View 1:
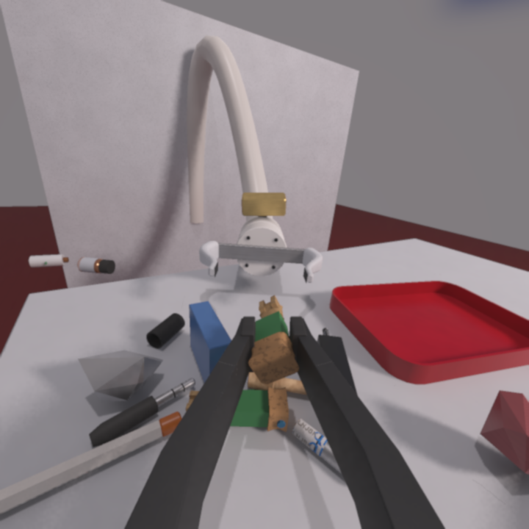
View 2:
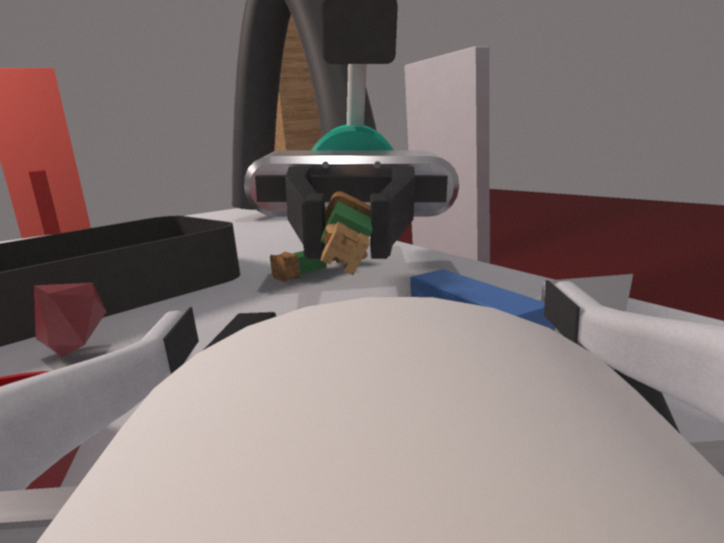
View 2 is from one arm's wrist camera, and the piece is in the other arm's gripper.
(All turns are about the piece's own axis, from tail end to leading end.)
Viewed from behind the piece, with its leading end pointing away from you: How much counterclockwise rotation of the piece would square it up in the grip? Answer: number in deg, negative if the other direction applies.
-26

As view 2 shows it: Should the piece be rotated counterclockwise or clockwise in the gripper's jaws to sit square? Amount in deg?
26 deg counterclockwise

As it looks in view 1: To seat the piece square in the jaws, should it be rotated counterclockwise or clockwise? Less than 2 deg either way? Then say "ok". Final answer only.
Clockwise

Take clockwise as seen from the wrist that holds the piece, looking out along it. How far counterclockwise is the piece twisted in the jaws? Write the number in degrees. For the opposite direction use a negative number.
26
